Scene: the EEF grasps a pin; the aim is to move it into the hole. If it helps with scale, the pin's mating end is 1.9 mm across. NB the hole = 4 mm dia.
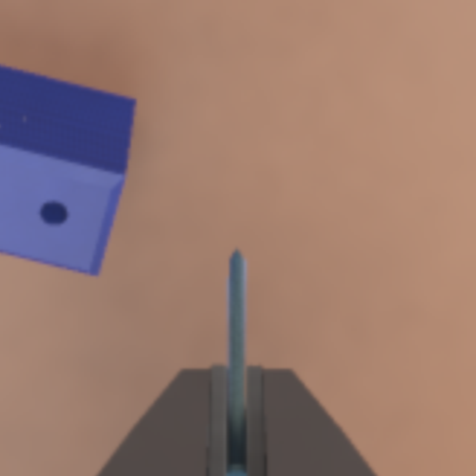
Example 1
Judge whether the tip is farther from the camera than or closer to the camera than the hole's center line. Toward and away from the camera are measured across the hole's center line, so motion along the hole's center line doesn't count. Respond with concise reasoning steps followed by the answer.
Tip at [236, 248], hole at [53, 213]
Gap along the axis ≈ 24.8 mm
Pushed straight in, it lands at [234, 154]
Its miss has a component of 78.4 px closer to the camera
Scale that way ≈ 6.34 px/mm
Offset = 78.4 / 6.34 = 12.4 mm
=> Closer
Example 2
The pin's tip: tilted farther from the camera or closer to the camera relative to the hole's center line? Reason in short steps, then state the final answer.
Tip at [236, 248]
30 mm back along its center line: [236, 408]
If it were straight, that would be at [240, 402]
The difference has a component of 6.7 px farther from the camera
At about 7.78 px/mm, that's 6.7 / 7.78 = 0.9 mm
Its rear end leans asin(0.9 / 30) = 2° that way, so its tip points closer to the camera
=> Closer
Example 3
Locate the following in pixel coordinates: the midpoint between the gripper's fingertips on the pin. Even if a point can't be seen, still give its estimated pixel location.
[236, 413]
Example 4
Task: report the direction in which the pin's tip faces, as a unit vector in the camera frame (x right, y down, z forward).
[-0.03, -0.46, 0.89]
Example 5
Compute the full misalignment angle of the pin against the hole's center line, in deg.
2°
